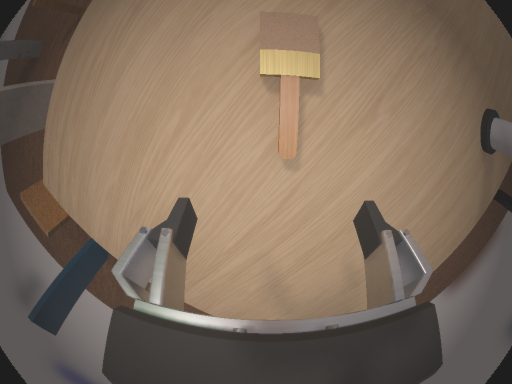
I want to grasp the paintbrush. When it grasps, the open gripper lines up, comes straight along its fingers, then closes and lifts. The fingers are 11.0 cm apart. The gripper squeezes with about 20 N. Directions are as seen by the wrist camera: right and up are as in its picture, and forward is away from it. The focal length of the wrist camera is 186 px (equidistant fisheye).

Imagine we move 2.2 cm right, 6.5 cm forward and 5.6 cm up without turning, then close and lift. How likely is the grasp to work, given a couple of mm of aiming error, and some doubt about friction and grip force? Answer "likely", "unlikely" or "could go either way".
could go either way
